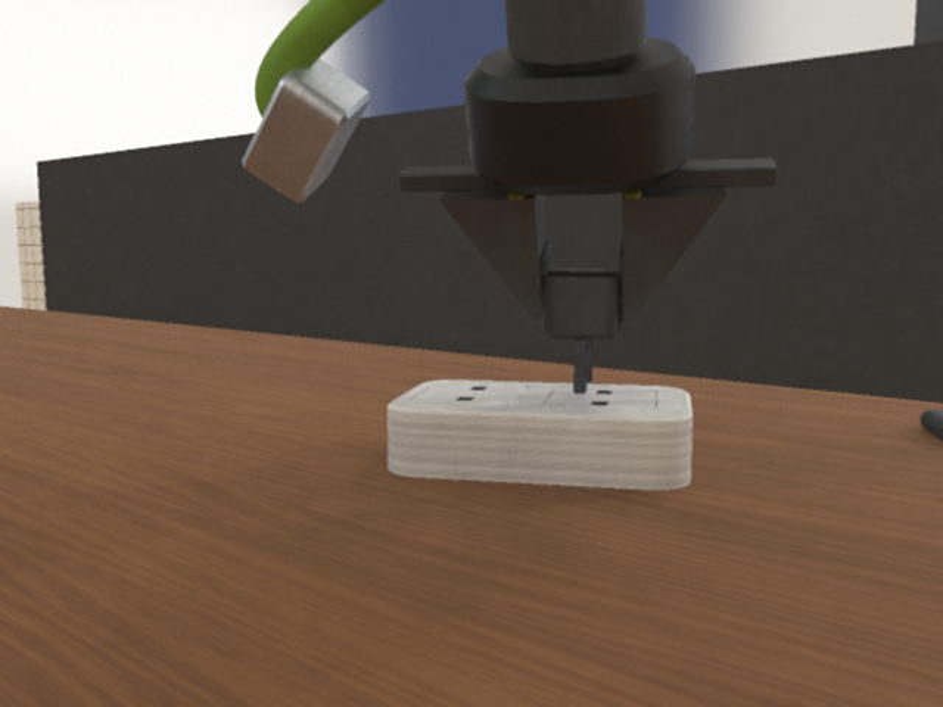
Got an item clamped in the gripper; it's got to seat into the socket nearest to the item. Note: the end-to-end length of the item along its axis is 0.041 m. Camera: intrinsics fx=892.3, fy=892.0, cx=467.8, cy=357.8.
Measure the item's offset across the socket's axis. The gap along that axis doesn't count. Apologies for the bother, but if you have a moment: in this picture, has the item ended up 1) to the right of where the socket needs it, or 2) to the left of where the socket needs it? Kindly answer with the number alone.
2
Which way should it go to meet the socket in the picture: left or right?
Right
